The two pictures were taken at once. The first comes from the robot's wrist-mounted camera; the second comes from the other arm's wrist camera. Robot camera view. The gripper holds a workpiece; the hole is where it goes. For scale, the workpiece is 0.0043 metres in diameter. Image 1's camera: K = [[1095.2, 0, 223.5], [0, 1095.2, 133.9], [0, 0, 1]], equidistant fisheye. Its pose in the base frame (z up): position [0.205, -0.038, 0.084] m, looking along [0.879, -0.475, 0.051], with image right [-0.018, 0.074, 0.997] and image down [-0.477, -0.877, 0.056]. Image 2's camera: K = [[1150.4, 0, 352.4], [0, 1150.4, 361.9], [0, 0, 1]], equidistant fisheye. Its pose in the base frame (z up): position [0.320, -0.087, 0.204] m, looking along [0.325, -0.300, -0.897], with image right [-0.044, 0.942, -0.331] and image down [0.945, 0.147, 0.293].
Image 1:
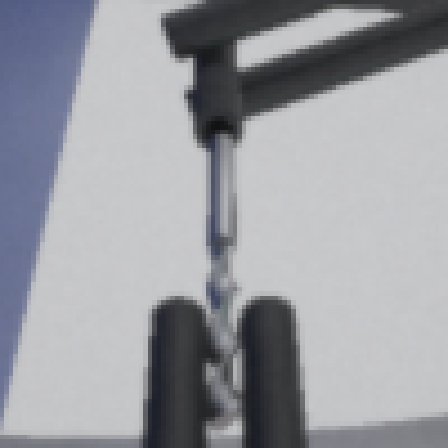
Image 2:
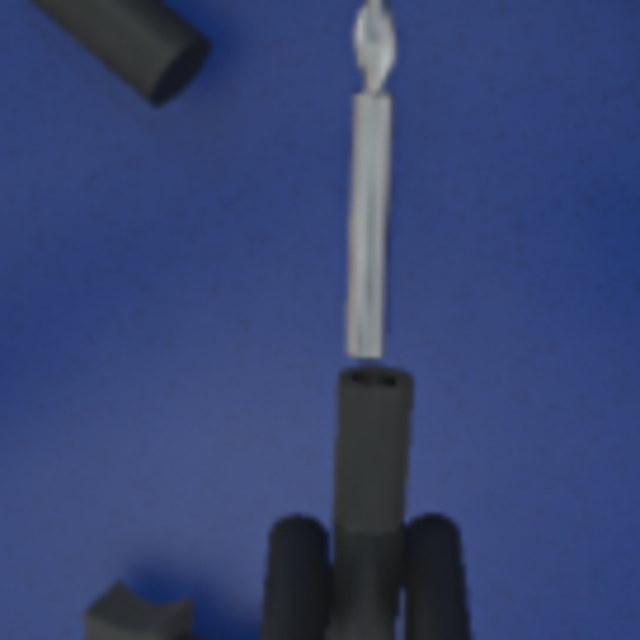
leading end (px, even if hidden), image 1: (221, 145)
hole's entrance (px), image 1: (218, 131)
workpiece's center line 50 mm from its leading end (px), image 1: (223, 349)
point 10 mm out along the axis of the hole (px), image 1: (219, 162)
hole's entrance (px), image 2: (376, 377)
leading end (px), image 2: (365, 355)
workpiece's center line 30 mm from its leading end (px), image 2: (374, 72)
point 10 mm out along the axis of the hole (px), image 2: (380, 288)
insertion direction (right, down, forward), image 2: [-0.04, 0.94, 0.33]
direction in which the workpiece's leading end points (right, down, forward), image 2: [-0.03, 0.95, 0.31]
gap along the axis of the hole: 2.5 mm
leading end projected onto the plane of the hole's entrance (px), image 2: (364, 377)
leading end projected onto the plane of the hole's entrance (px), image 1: (220, 137)

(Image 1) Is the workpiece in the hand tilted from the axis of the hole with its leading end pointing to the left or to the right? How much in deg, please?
right, 1 deg

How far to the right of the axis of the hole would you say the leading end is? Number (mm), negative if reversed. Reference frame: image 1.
0.3

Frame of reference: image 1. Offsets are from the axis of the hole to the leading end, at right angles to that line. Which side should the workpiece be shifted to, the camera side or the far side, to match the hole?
The camera side, 1.2 mm.

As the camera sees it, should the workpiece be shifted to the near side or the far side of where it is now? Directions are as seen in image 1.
the near side

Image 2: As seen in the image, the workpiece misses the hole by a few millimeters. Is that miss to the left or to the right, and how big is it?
To the left, 1.2 mm

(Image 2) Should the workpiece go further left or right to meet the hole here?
right
